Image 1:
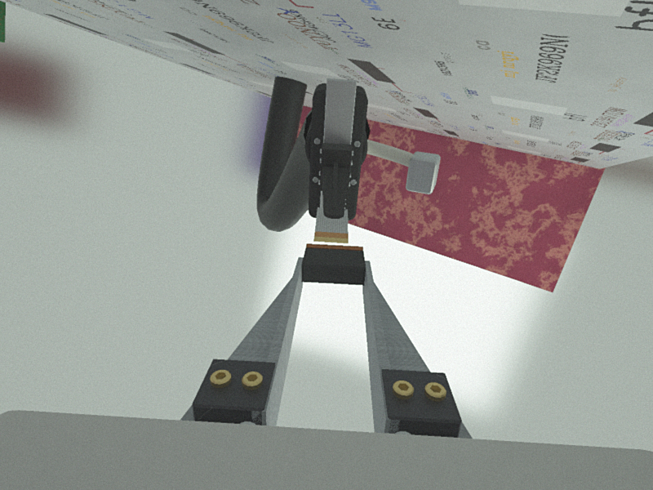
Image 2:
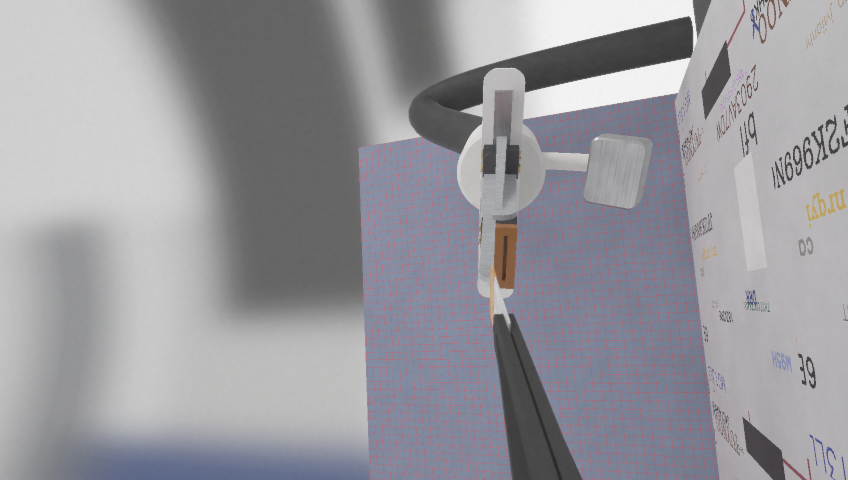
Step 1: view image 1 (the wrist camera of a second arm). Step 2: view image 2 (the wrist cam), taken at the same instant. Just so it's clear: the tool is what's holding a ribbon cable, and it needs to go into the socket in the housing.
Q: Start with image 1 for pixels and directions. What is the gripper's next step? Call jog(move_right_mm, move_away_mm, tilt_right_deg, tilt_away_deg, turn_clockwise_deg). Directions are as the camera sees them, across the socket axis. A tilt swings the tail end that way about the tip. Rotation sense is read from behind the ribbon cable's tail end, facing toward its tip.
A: jog(2.1, -4.9, 1, 9, 1)
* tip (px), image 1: [331, 241]
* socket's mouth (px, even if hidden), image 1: [334, 253]
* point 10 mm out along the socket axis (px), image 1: [334, 245]
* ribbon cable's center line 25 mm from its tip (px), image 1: [331, 221]
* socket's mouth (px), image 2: [504, 258]
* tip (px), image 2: [491, 289]
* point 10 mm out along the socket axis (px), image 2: [504, 267]
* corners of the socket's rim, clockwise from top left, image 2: [504, 236], [507, 236], [505, 280], [502, 280]
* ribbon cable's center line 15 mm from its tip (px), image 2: [496, 308]
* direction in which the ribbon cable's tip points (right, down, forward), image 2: [0.00, -0.36, 0.93]
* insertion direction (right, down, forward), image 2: [0.15, -0.34, 0.93]
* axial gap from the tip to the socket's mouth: 26.4 mm
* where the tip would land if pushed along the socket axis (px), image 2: [493, 263]
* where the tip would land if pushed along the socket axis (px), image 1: [329, 262]

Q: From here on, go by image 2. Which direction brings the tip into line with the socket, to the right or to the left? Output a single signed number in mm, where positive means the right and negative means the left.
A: 4.9

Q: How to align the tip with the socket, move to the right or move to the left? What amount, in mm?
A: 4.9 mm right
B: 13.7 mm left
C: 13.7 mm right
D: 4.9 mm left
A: A

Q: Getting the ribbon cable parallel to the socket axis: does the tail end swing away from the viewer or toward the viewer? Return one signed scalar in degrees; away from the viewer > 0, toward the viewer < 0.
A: -1

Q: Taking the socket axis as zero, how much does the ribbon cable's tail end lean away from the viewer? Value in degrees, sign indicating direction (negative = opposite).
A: 1
